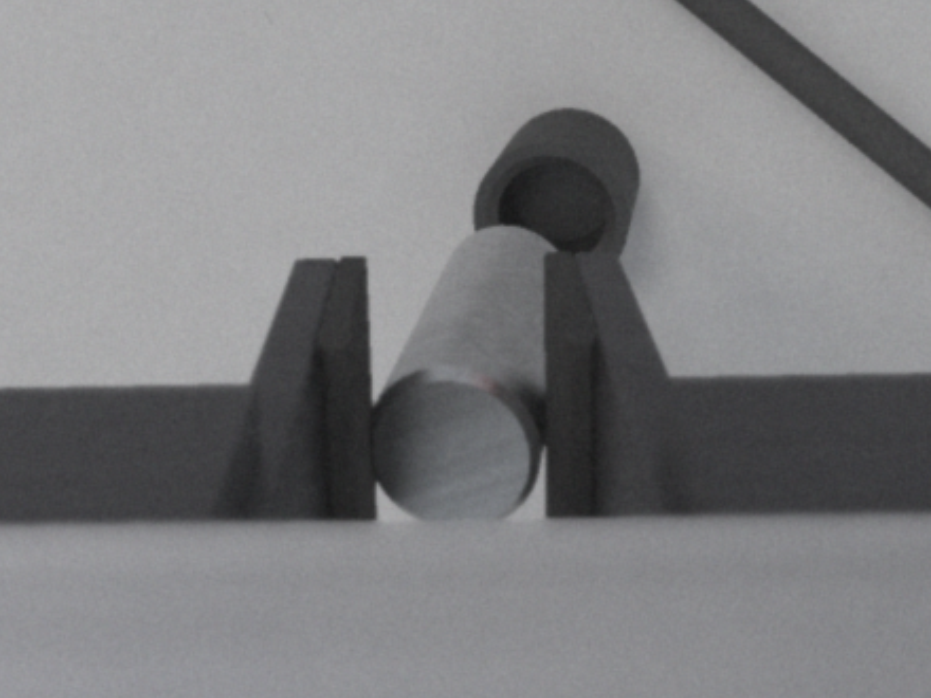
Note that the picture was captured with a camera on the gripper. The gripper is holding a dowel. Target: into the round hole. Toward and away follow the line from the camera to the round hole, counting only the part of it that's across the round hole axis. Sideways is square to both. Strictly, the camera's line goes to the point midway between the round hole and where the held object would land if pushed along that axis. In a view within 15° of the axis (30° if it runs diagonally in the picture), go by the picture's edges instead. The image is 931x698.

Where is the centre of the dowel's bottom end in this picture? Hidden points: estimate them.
x=507, y=284

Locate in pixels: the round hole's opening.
x=549, y=219

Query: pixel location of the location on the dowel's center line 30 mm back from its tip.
x=461, y=420

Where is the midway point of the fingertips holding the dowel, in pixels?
x=458, y=388

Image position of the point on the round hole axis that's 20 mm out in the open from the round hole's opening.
x=525, y=271

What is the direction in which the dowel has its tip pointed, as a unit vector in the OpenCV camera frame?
[0.19, -0.21, 0.96]

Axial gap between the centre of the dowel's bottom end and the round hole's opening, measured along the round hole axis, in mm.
32.0 mm

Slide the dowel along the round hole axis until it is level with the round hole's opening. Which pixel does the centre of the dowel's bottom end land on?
x=550, y=197

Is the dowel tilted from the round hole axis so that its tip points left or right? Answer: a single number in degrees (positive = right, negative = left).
-3

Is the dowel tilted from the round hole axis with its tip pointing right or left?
left

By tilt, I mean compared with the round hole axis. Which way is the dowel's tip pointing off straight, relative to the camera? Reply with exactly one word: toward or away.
away

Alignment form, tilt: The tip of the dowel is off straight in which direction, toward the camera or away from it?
The tip is off straight by 2° away from the camera.

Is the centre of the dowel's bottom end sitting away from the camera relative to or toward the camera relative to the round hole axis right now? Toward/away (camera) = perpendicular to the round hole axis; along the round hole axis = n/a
toward

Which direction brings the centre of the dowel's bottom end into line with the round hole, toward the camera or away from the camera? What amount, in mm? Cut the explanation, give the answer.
away, 2.6 mm
